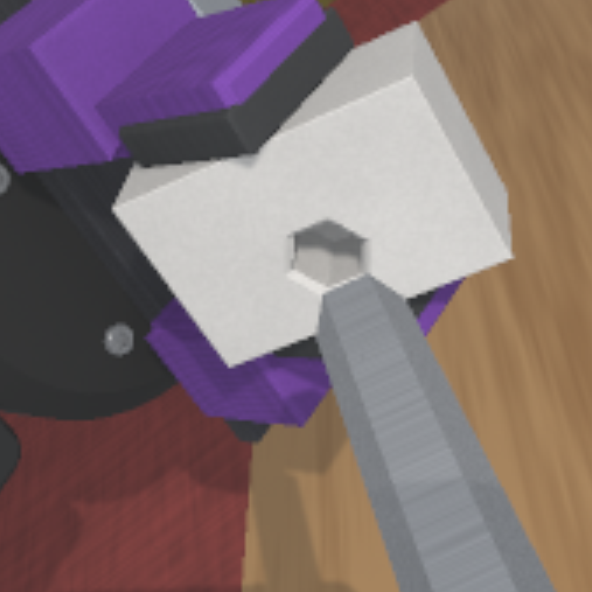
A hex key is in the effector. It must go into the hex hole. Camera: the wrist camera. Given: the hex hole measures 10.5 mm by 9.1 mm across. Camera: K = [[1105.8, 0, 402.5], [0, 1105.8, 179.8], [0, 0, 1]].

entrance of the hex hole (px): (327, 259)
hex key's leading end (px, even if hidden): (359, 314)
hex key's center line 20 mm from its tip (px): (405, 423)
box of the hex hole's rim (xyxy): [292, 227, 362, 290]
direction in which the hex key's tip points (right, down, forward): [-0.23, -0.36, 0.90]
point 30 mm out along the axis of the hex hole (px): (300, 419)
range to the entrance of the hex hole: 14.4 cm
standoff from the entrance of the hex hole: 27.5 mm
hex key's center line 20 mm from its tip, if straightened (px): (343, 455)
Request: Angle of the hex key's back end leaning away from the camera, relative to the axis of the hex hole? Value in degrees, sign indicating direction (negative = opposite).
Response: -11
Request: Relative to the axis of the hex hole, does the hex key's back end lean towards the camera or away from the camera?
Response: towards
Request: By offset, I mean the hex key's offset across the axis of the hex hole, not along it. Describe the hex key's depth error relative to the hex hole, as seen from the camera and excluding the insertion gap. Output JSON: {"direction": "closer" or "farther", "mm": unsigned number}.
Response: {"direction": "closer", "mm": 13.0}
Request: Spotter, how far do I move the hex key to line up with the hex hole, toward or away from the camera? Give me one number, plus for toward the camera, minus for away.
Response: -13.0 mm
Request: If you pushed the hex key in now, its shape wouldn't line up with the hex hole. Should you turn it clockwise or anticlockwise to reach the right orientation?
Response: Turn it anticlockwise.
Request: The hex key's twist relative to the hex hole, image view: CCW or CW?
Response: CW
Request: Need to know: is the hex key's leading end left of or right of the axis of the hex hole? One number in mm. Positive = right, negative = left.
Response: 4.5
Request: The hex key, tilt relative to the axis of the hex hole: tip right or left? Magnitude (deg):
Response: 14 degrees left
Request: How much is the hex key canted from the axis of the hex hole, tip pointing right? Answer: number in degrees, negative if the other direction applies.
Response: -14
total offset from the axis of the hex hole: 13.7 mm
